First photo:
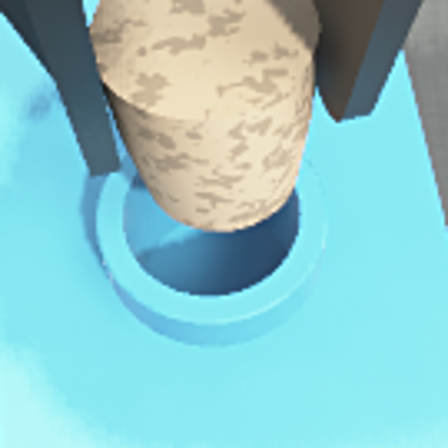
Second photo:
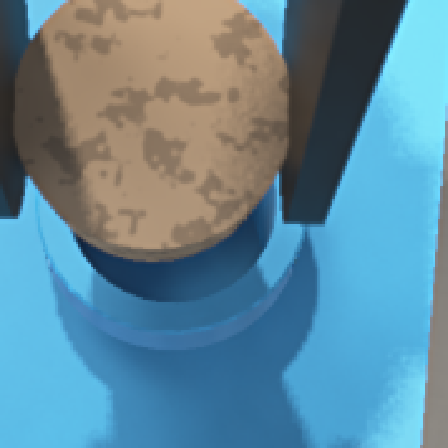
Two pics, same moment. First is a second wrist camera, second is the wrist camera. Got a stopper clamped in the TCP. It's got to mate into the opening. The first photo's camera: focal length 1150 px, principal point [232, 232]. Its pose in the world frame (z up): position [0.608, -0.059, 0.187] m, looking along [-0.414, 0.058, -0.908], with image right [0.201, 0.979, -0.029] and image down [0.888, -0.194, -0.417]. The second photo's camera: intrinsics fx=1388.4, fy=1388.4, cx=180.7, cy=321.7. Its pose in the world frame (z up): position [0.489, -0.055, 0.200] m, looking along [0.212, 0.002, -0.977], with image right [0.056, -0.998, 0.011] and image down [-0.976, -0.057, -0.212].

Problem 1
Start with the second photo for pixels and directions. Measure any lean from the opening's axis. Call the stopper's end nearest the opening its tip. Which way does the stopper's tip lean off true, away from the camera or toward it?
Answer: Away

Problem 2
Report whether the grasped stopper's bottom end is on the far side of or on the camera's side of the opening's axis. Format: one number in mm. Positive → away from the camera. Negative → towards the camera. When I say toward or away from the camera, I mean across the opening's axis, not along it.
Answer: -0.4

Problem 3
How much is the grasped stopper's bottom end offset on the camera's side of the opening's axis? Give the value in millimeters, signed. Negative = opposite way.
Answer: 0.4
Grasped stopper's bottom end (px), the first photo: [221, 165]
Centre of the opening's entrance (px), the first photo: [211, 213]
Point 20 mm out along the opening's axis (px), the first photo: [204, 144]
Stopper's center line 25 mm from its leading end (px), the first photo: [205, 39]
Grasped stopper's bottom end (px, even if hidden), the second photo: [153, 169]
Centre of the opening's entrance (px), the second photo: [172, 199]
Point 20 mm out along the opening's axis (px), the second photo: [172, 143]
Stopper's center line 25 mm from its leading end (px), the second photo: [152, 114]
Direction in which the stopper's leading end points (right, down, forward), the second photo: [-0.02, 0.09, 1.00]
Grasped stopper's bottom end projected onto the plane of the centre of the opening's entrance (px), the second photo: [154, 203]
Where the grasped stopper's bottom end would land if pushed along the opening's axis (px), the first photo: [225, 207]
